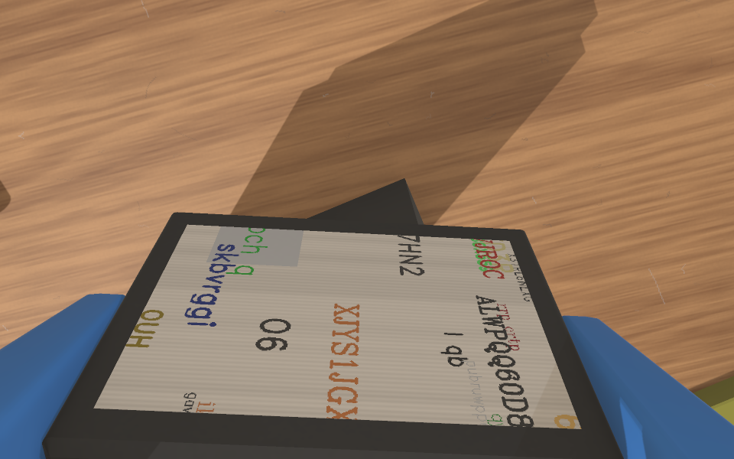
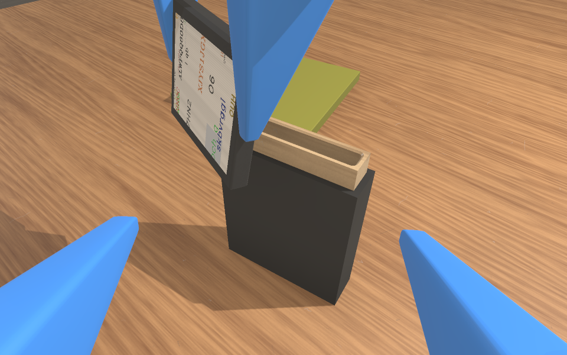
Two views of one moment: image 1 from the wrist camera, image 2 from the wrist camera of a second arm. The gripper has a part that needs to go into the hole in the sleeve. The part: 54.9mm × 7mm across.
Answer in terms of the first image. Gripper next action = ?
Swing the part's back end 11° nearer to the camera, pivoting on its leading end. Turn it 26° anticlockwise, as seen from its back end. Shift the part 0.0069 m to the left and 0.0348 m further from the camera. Then slide it straight in.
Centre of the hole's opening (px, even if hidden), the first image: (283, 415)
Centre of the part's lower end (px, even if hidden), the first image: (349, 236)
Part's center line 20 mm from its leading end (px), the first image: (345, 312)
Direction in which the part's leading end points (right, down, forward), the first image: [0.00, -0.49, 0.87]
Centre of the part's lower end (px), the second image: (205, 147)
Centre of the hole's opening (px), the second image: (294, 135)
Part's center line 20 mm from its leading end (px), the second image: (208, 99)
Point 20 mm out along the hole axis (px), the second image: (296, 90)
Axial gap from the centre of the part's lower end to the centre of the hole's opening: 0.0007 m
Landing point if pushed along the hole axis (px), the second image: (205, 149)
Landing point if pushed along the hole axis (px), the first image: (349, 235)
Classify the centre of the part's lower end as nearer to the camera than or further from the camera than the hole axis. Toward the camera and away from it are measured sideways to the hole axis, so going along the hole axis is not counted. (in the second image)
Nearer
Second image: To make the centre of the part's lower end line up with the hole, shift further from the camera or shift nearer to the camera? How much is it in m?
Further, 0.0071 m
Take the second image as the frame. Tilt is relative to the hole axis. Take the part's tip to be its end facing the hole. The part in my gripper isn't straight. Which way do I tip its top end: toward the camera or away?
Toward the camera.
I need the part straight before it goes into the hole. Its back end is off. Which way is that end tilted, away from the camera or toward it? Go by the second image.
Away from the camera.
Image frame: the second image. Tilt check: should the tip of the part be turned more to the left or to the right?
right
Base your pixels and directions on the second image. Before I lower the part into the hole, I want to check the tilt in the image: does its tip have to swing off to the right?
Yes
